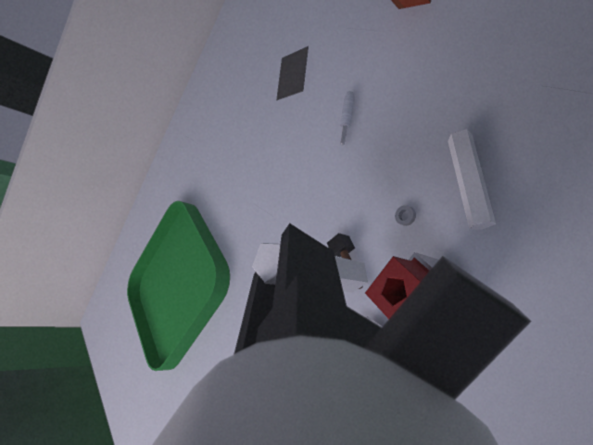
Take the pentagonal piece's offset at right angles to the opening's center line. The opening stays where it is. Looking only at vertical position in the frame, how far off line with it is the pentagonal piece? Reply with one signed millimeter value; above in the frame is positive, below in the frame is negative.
+4.7 mm

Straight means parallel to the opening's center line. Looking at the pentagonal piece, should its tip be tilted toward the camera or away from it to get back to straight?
toward

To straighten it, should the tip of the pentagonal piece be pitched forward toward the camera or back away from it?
The tip should be pitched forward toward the camera.

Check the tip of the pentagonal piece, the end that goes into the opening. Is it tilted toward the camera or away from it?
Away from it

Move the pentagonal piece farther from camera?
No

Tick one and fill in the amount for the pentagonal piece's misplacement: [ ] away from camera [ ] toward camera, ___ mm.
Away from camera, 2.2 mm

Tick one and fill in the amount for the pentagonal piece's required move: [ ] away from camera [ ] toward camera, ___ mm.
Toward camera, 2.2 mm
